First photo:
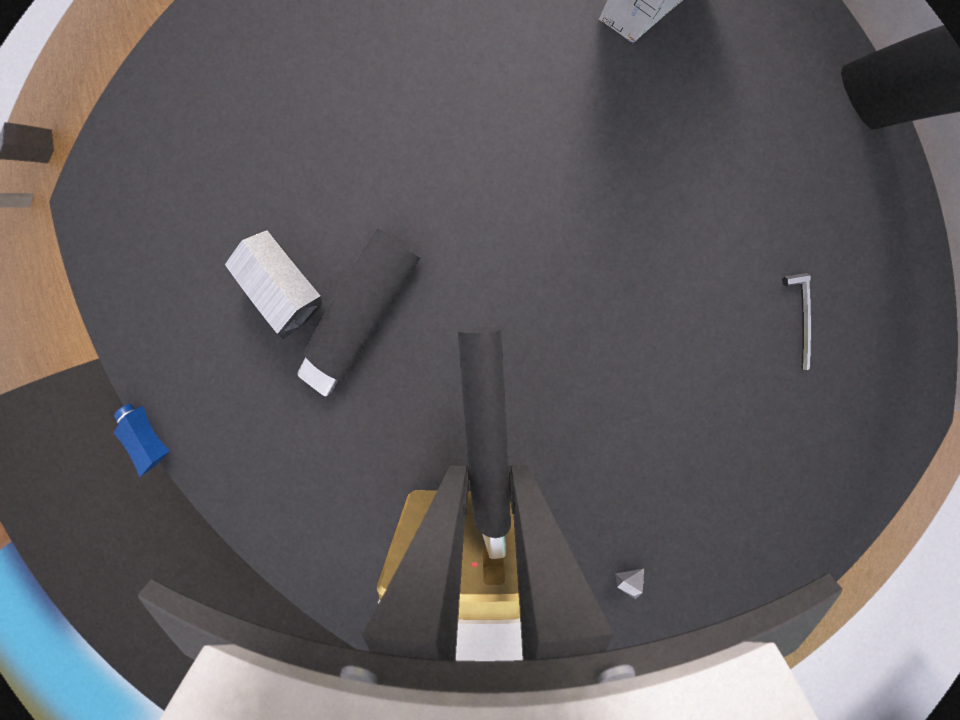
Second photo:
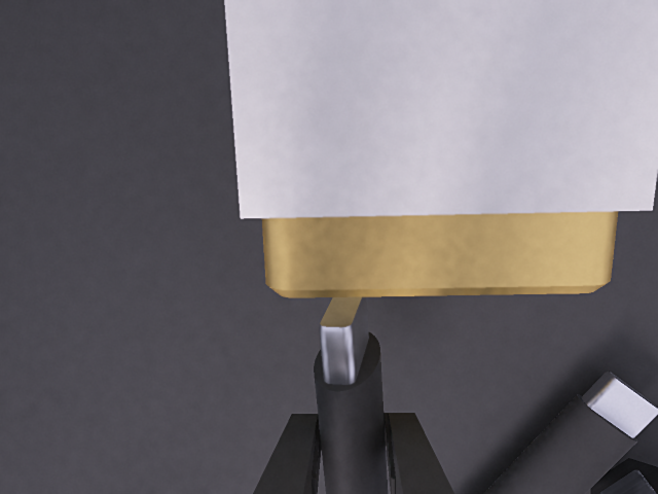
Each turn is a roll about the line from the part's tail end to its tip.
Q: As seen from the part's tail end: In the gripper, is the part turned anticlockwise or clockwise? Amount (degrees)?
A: 11° anticlockwise
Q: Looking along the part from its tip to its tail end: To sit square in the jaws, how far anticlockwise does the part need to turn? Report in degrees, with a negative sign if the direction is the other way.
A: 11
